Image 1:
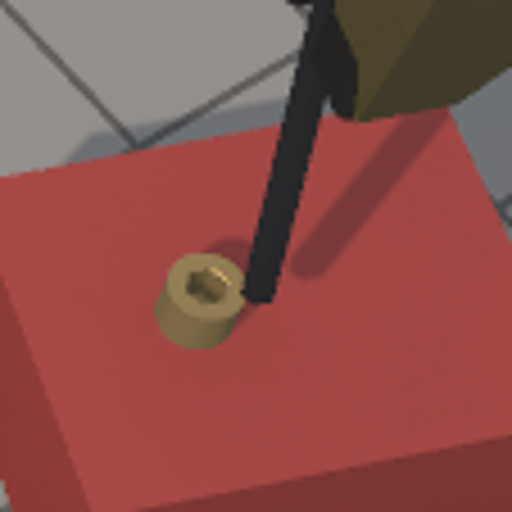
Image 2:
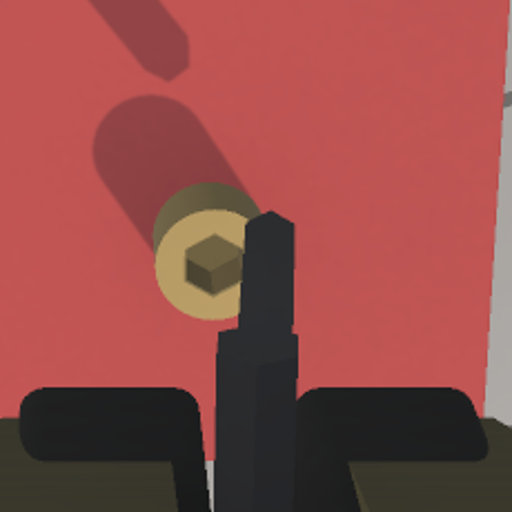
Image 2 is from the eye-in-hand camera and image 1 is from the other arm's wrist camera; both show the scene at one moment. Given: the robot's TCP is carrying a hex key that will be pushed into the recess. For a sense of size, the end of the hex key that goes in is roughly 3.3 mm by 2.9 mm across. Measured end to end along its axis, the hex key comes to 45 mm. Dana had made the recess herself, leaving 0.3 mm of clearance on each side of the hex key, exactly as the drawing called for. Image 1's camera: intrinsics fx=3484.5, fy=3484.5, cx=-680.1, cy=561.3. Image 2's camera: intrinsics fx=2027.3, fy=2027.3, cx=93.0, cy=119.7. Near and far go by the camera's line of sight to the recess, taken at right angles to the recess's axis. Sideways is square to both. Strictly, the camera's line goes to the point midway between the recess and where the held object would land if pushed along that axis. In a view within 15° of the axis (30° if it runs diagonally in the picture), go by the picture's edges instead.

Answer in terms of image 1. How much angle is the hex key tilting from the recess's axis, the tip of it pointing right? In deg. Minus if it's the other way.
+6
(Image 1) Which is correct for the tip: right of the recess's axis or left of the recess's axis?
right
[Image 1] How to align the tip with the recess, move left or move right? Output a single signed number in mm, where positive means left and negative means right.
+4.2
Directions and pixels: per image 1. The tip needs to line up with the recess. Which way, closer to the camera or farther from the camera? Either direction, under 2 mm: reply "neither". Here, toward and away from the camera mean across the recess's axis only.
neither
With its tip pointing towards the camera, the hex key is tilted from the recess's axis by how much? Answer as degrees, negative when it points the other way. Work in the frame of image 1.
+2
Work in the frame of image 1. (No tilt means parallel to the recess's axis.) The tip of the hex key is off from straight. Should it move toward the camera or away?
away
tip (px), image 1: [257, 292]
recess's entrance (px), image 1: [207, 286]
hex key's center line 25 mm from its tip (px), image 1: [305, 106]
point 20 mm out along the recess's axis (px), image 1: [263, 156]
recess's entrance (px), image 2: [214, 265]
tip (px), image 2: [270, 234]
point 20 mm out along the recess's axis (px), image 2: [236, 410]
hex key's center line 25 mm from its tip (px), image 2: [259, 452]
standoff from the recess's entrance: 2.6 mm
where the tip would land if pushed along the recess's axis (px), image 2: [266, 219]
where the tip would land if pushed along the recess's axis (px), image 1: [250, 308]
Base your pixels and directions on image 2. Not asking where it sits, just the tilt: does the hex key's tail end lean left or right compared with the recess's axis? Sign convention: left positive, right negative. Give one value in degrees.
+6
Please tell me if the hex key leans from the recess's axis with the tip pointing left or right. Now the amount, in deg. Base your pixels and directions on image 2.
right, 6 degrees
